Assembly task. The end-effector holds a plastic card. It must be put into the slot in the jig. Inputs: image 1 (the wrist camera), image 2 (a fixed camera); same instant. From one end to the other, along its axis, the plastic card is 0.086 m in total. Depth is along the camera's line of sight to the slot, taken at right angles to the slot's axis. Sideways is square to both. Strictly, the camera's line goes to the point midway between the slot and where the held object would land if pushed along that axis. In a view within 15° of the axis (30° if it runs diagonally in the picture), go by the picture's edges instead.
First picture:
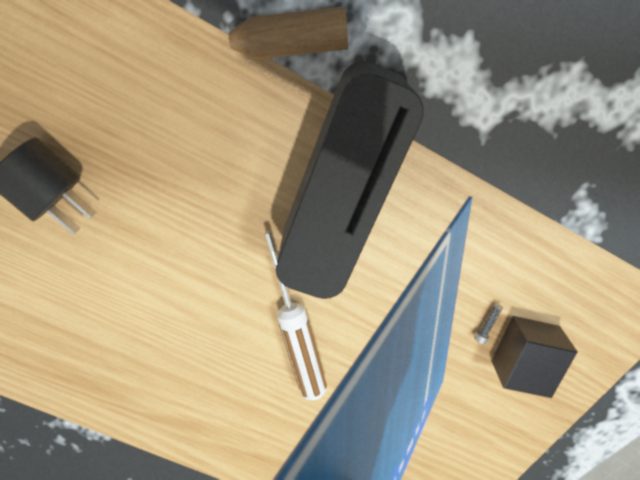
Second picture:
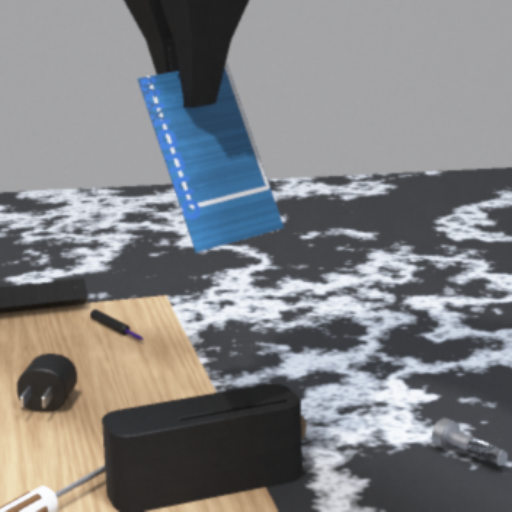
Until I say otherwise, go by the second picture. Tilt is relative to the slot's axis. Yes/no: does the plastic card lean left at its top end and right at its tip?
yes

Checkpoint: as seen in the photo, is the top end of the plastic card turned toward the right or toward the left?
left

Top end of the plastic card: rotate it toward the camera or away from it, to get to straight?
Toward

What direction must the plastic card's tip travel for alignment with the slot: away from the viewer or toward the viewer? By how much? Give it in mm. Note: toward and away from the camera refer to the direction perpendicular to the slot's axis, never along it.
away, 12.0 mm

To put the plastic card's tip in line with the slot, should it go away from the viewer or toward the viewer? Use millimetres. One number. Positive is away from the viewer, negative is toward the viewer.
12.0

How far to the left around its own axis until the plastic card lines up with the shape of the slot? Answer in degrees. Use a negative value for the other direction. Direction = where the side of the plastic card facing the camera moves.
19
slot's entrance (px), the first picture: [375, 174]
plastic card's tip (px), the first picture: [455, 296]
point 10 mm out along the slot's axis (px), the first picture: [377, 182]
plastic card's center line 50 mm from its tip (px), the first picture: [385, 432]
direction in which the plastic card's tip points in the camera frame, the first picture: [0.44, -0.39, 0.80]
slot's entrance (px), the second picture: [234, 409]
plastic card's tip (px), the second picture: [241, 240]
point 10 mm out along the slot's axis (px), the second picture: [233, 390]
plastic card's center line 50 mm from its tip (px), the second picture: [207, 140]
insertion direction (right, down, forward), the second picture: [0.04, 0.98, 0.21]
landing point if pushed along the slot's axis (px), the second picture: [247, 418]
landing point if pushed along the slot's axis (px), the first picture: [407, 180]

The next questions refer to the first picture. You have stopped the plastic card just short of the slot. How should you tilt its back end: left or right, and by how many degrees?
Right, 24°
